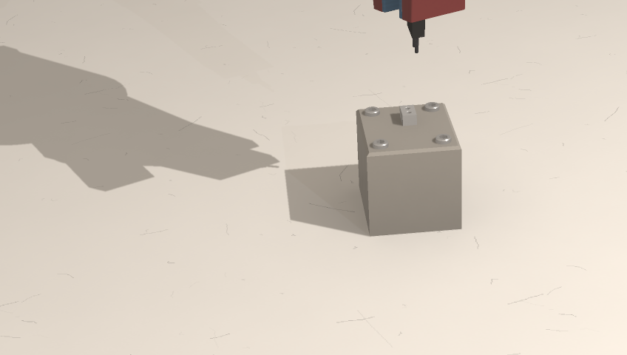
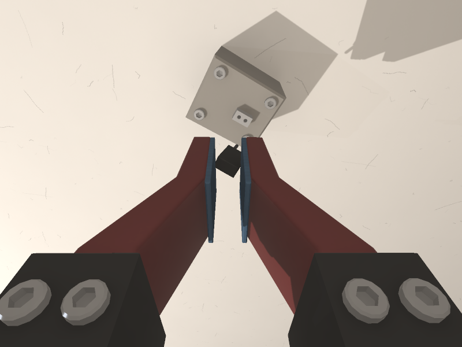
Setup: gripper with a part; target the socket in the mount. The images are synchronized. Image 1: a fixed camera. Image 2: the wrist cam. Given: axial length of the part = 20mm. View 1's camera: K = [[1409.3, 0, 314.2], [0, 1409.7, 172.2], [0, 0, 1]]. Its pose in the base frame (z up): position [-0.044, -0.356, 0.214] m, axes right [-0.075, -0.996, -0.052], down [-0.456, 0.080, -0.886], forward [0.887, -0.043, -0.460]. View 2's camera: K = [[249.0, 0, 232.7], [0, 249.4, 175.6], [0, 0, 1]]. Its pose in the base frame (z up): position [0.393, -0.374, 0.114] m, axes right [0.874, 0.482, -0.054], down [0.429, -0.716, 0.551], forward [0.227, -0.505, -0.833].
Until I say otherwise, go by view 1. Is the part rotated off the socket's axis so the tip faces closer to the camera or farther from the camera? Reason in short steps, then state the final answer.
If it were straight, the part would be seen about 67° from end-on
It's seen about 53° from end-on
Its tail end leans 67 - 53 = 14° closer to the camera, so its tip points farther from the camera
Answer: farther

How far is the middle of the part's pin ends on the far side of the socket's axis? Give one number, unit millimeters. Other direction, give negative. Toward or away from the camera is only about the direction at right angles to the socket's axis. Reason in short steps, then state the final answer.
View 1: tip at [415, 49], socket at [408, 110]
View 2: tip at [240, 147], socket at [242, 119]
Let g be the gap along the axis, d the offset away from view 1's camera, and s the offset to the right in view 1
s ≈ 3.1 mm
In view 1 it looks 21.4 mm out along the axis: 0.91 g + 0.42 d = 21.4
In view 2 it looks 0.1 mm across the axis (right is positive): 0.83 d - 0.56 s = 0.1
Solving: g = 22.5 mm, d = 2.2 mm
Answer: 2.2

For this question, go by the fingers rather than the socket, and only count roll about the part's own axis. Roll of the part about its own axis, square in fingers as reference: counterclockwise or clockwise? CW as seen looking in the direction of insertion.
clockwise
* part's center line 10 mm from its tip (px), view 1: [415, 26]
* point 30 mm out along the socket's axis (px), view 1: [406, 32]
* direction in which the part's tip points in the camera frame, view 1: [0.03, 0.74, 0.67]
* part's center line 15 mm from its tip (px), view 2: [230, 161]
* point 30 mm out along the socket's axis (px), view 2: [240, 147]
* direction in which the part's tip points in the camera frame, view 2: [0.28, -0.42, 0.86]
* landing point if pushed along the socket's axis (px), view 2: [242, 126]
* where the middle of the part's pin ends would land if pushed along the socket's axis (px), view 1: [416, 107]

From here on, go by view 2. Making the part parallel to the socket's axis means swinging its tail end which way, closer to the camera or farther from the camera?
farther

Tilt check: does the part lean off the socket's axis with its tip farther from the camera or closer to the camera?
farther
